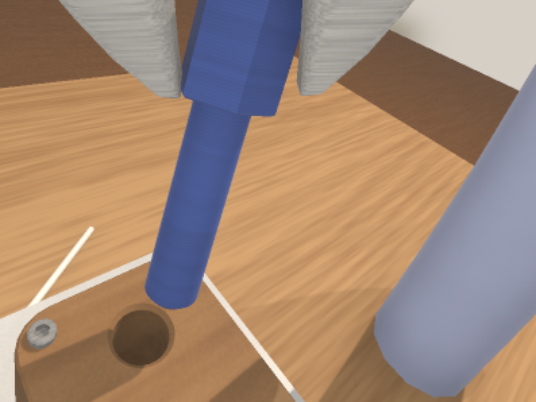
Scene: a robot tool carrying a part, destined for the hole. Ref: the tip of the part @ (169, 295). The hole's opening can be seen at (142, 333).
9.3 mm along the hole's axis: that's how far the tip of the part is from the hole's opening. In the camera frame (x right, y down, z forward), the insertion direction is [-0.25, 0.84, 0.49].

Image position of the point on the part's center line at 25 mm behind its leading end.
(200, 184)

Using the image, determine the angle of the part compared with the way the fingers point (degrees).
25

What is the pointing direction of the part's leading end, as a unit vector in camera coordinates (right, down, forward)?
[-0.27, 0.93, 0.23]

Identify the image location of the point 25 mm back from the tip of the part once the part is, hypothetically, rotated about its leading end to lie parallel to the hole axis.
(195, 204)

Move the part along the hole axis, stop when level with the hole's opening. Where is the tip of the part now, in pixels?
(162, 322)

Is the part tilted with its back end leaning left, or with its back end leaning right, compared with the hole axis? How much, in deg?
1 degree right

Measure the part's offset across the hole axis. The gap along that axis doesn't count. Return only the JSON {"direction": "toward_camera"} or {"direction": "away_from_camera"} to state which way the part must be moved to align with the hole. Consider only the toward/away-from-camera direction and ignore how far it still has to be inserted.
{"direction": "toward_camera"}

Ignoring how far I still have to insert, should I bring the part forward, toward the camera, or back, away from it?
I should bring it forward.

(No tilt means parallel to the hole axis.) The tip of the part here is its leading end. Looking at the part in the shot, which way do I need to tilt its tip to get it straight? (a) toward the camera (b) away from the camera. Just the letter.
b

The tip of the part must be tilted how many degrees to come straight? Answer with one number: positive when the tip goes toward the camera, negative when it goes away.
-16°
